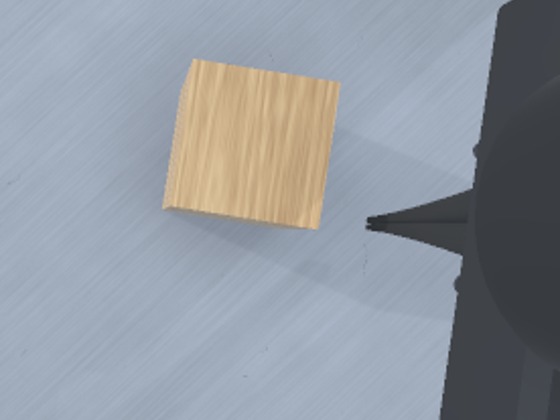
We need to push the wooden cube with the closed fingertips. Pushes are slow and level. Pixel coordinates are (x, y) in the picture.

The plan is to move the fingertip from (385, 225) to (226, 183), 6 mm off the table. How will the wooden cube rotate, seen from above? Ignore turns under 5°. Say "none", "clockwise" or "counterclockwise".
clockwise
